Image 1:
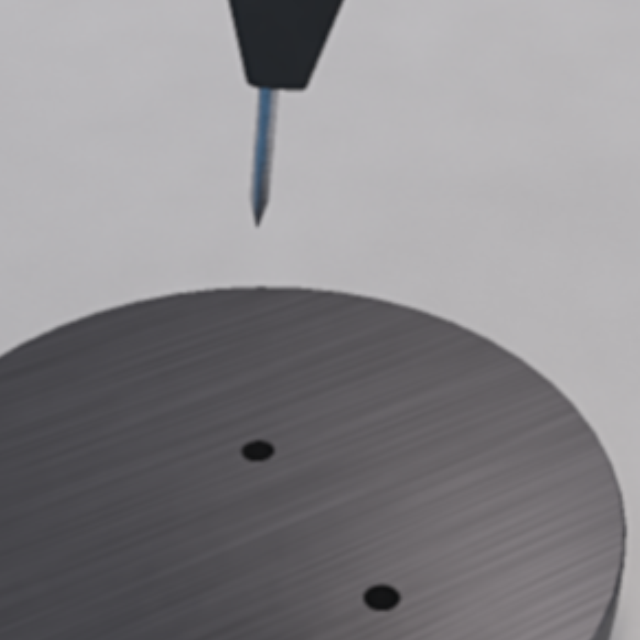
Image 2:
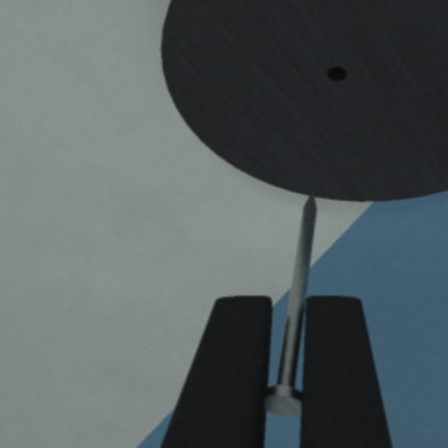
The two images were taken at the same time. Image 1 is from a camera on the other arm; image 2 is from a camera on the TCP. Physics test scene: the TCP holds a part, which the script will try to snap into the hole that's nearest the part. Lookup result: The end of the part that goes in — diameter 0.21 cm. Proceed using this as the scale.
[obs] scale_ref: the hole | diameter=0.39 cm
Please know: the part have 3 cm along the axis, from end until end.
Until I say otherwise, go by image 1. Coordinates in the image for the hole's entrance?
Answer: (257, 451)
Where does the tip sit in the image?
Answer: (257, 226)
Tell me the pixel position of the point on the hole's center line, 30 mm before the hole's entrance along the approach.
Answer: (245, 224)
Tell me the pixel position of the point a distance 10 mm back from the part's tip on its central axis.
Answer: (264, 137)
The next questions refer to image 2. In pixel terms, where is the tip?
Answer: (312, 192)
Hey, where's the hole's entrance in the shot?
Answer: (337, 74)
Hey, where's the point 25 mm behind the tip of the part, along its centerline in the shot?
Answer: (288, 361)
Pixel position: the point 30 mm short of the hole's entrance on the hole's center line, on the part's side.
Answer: (340, 213)
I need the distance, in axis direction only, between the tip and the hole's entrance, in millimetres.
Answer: 27.0 mm
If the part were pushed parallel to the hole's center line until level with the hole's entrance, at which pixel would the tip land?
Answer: (314, 69)
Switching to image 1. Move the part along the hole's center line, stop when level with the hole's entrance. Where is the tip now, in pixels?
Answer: (266, 426)
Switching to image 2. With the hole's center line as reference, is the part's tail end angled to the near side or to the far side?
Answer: near side
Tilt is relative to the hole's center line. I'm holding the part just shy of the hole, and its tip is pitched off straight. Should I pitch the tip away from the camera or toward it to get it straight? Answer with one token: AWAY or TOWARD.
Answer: TOWARD
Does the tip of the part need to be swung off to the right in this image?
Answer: No.
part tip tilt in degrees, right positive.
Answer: 5
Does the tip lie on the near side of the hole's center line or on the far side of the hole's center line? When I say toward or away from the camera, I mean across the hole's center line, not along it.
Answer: near side
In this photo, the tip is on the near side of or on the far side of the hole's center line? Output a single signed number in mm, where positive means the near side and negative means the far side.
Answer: 1.1
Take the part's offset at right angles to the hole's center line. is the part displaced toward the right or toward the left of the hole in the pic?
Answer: toward the left
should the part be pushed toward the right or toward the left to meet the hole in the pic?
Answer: toward the right
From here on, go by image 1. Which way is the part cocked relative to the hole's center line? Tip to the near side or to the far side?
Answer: near side
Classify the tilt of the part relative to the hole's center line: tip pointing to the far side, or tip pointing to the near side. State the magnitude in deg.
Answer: near side, 5°
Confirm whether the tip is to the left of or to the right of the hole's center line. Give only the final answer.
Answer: right
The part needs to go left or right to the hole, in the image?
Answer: Left
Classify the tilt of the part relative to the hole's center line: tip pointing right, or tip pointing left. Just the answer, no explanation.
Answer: left
